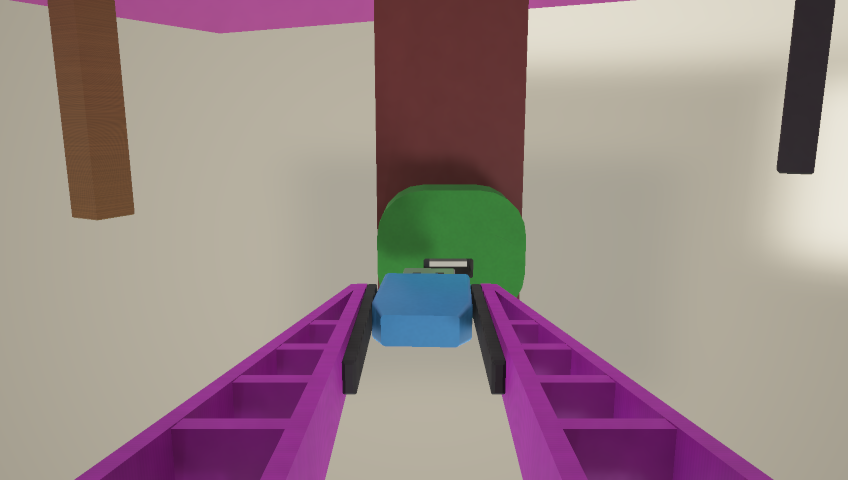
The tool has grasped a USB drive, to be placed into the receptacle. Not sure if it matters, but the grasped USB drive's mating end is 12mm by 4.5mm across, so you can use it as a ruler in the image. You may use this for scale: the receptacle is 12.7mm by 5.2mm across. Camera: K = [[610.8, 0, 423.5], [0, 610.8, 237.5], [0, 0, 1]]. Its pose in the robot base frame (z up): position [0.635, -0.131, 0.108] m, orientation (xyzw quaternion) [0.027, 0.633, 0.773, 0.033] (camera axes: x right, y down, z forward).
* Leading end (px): (429, 277)
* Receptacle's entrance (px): (448, 268)
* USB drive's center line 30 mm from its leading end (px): (422, 314)
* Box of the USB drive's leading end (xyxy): [404, 267, 454, 286]
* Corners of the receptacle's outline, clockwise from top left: (423, 258), (473, 258), (473, 278), (423, 278)
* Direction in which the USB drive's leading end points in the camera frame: [0.05, -0.18, 0.98]
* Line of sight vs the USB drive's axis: 14.0°
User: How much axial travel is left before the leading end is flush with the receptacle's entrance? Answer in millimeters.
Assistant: Can't tell exactly from nearly end-on: about 1 to 18 mm. A side view would settle it.
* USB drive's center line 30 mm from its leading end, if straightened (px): (430, 317)
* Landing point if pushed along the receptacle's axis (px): (428, 267)
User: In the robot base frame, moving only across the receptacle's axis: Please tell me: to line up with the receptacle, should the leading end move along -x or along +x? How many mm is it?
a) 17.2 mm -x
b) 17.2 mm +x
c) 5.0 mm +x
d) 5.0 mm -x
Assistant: d
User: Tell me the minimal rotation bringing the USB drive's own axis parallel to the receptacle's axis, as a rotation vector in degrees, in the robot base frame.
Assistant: [-1, 0, -3]
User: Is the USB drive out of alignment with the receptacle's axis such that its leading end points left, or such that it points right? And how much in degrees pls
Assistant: Right, 2.8°
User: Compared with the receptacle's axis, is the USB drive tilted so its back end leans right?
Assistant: No
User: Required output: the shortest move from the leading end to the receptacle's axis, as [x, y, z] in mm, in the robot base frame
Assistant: [-5.0, 0.4, 0.2]
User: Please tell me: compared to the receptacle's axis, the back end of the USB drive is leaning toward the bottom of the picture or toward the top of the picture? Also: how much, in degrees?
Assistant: Up, 1.1°
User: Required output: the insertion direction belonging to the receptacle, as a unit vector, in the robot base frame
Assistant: [0.09, 1.00, 0.00]
